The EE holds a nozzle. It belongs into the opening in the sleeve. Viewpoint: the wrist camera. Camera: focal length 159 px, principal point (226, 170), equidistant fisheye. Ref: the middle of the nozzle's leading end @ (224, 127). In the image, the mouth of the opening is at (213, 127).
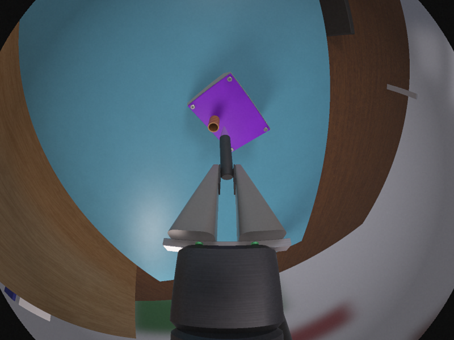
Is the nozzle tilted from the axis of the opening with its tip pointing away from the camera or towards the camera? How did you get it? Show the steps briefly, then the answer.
If it were straight, the nozzle would be seen about 27° from end-on
It's seen about 42° from end-on
Its tail end leans 42 - 27 = 15° away from the camera, so its tip points towards the camera
Answer: towards
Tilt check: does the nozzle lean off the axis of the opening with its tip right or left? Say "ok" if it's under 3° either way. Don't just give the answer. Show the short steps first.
Tip at (224, 127)
50 mm back along its center line: (226, 159)
If it were straight, that would be at (223, 149)
The difference has a component of 4.1 px right
At about 0.99 px/mm, that's 4.1 / 0.99 = 4.1 mm
Its tail end leans asin(4.1 / 50) = 5° that way, so its tip points left
Answer: left
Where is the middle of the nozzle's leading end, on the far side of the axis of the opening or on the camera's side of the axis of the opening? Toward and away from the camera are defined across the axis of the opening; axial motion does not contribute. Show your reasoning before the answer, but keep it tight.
Tip at (224, 127), opening at (213, 127)
Gap along the axis ≈ 8.1 mm
Pushed straight in, it lands at (224, 124)
Its miss has a component of 4.1 px towards the camera
Scale that way ≈ 0.69 px/mm
Offset = 4.1 / 0.69 = 5.9 mm
Answer: camera's side
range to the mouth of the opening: 21.0 cm
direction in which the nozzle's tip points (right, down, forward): [-0.05, -0.84, 0.53]
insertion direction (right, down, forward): [0.00, -0.67, 0.74]
